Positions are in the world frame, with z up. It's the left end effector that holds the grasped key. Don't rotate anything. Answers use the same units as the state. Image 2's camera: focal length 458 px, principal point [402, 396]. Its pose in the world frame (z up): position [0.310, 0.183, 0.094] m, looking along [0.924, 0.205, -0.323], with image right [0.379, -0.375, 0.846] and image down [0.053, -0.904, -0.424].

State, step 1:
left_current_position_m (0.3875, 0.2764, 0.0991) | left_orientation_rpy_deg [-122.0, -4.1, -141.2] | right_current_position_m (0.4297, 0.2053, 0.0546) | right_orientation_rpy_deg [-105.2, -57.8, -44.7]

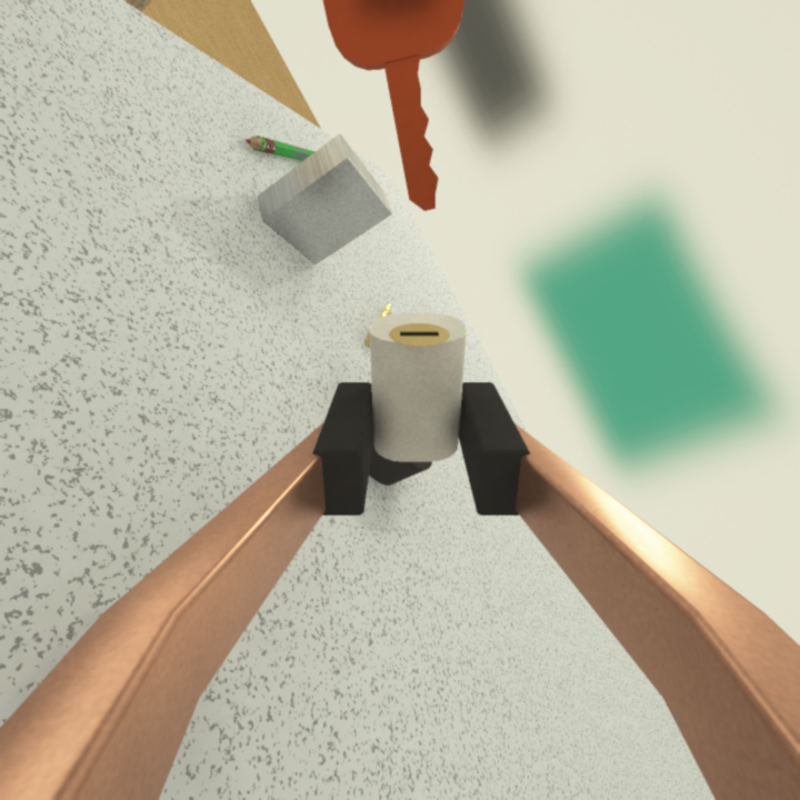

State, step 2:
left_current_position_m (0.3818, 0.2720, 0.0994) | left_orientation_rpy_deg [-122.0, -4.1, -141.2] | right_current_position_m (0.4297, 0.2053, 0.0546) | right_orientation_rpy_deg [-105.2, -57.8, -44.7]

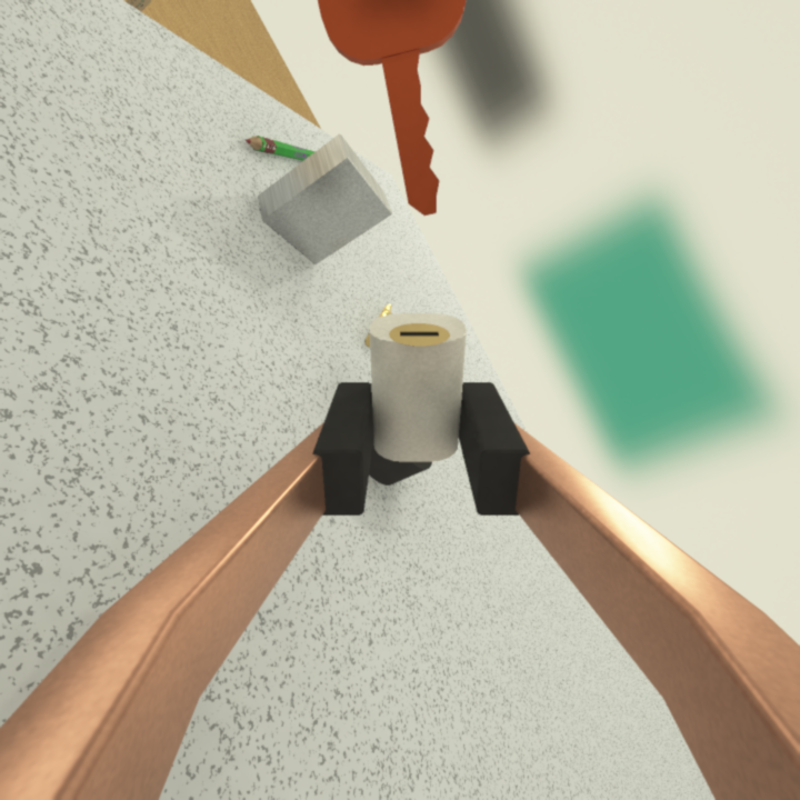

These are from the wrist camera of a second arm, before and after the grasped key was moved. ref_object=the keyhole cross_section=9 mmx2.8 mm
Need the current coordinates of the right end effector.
(0.4297, 0.2053, 0.0546)

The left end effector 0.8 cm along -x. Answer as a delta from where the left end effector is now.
(-0.0080, 0.0000, 0.0000)

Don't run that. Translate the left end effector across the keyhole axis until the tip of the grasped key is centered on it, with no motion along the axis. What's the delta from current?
(-0.0018, -0.0002, -0.0015)
